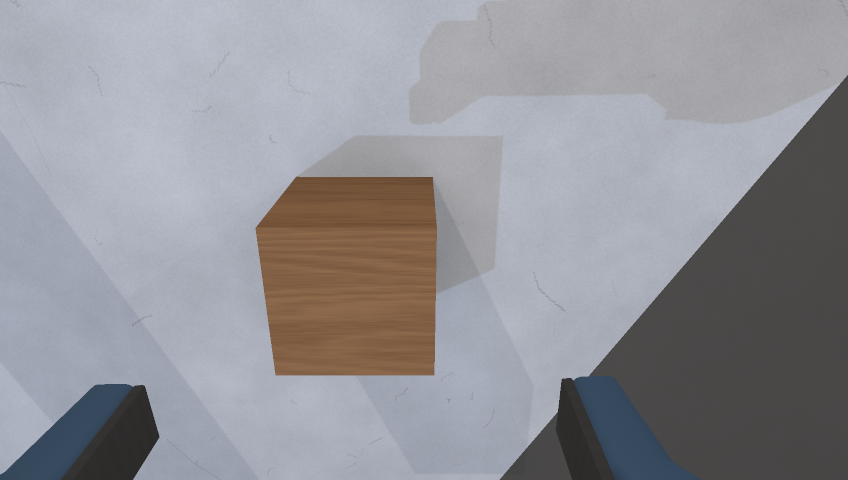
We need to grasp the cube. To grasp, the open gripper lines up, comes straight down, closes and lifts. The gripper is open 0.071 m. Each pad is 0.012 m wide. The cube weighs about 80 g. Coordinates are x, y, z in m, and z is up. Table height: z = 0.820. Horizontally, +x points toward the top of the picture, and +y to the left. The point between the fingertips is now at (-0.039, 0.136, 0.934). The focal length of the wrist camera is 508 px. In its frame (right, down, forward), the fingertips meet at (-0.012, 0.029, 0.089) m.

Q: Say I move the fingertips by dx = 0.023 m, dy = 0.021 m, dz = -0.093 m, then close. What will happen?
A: The fingers miss it, and close on air.

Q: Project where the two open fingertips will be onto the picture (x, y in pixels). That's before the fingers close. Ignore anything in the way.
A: (210, 155) and (428, 151)

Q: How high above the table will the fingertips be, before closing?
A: 0.021 m

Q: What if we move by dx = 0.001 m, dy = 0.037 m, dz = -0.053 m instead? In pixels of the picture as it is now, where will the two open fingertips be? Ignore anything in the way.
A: (108, 270) and (371, 265)

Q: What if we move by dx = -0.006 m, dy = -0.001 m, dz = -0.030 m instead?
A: (226, 338) and (528, 333)
